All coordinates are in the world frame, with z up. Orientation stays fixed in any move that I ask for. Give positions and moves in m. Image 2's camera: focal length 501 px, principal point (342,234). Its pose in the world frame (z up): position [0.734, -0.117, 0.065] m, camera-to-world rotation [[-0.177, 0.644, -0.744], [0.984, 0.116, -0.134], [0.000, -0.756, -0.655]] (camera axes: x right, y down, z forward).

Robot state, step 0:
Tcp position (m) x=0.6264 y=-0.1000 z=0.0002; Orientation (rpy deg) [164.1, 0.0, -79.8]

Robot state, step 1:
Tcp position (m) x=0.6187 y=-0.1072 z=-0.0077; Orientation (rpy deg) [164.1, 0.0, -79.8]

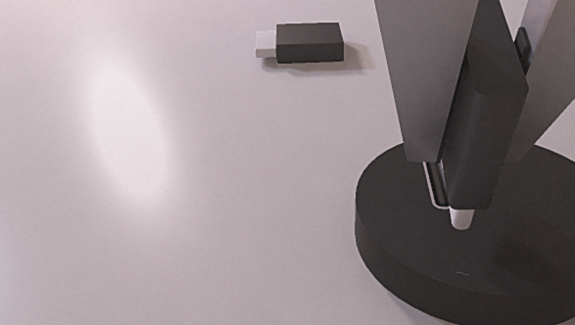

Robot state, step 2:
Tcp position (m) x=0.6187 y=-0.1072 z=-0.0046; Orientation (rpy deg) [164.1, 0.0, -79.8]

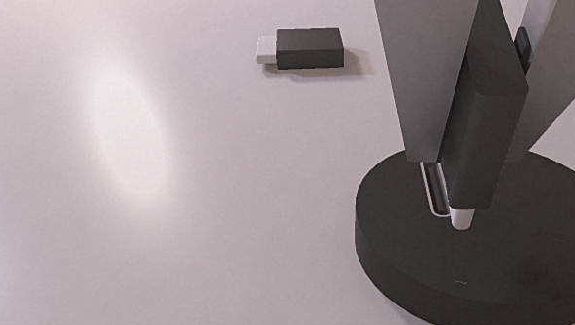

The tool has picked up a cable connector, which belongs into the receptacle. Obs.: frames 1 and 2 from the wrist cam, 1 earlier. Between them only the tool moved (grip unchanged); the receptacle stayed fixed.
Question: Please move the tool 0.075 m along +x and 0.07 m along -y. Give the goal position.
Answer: x=0.6937 y=-0.1772 z=-0.0046
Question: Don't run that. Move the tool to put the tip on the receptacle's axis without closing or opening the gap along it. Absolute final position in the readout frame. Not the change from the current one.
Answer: x=0.6017 y=-0.1115 z=-0.0046
